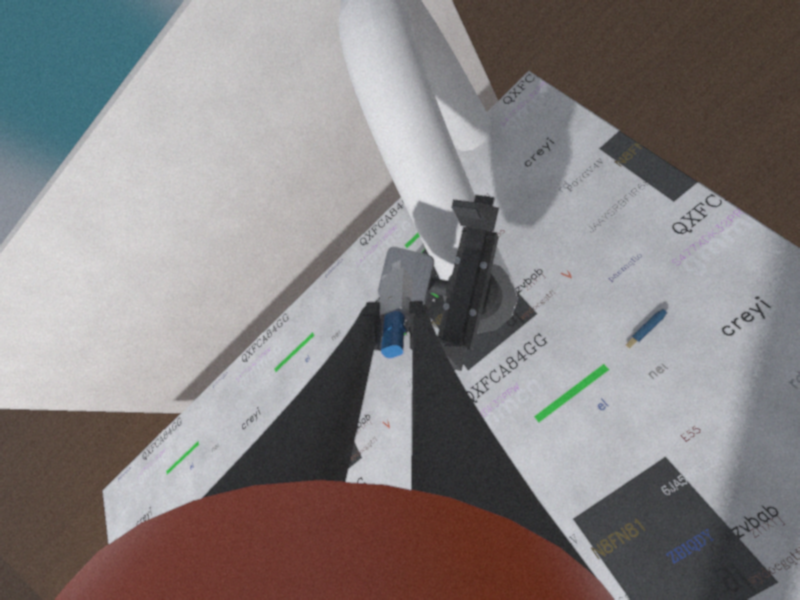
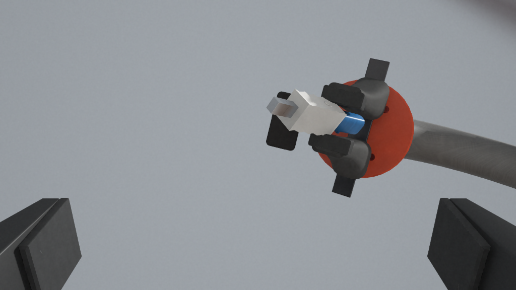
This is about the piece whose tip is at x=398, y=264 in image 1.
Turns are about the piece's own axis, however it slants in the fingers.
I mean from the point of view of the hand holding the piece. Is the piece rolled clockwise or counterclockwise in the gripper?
counterclockwise

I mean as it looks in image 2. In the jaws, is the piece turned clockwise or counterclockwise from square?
clockwise
